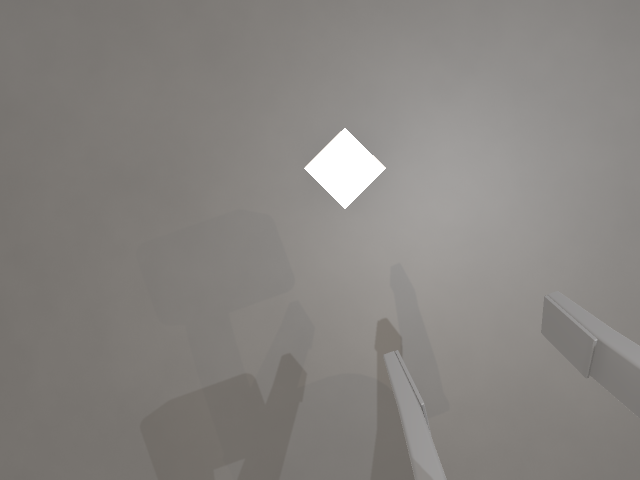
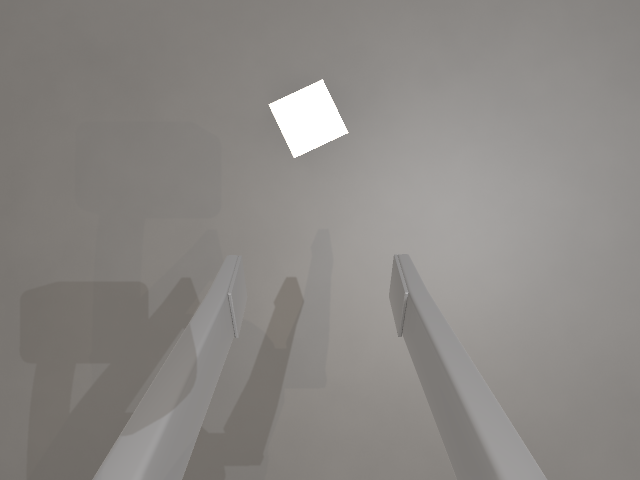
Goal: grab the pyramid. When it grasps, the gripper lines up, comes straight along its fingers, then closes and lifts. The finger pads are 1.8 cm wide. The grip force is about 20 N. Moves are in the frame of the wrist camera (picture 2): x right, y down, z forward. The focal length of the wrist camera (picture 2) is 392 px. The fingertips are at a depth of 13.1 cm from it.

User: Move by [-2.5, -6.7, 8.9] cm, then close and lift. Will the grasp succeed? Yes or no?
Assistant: No
